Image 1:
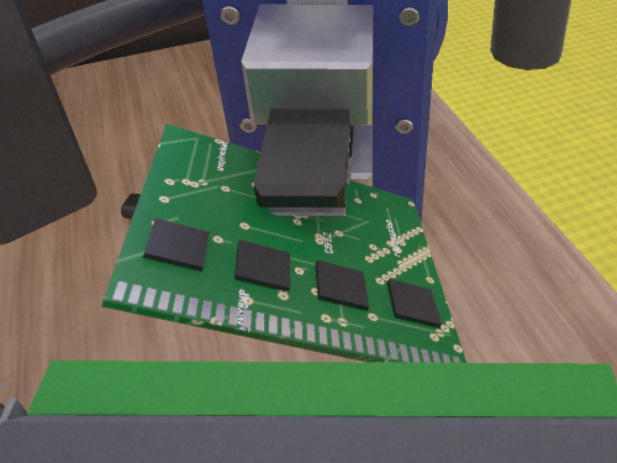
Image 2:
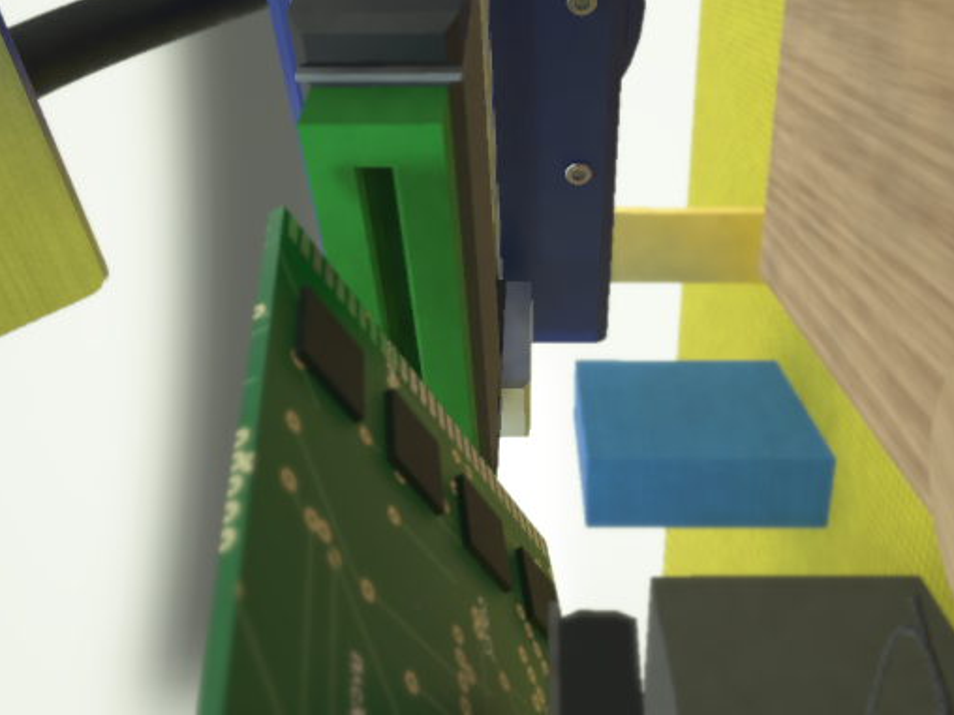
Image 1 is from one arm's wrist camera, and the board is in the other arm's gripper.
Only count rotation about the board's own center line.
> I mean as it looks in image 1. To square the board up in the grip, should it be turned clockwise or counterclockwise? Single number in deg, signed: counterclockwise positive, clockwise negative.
25
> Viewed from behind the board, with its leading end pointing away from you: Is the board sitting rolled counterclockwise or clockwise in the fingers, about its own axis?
counterclockwise
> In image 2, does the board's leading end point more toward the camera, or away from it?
away
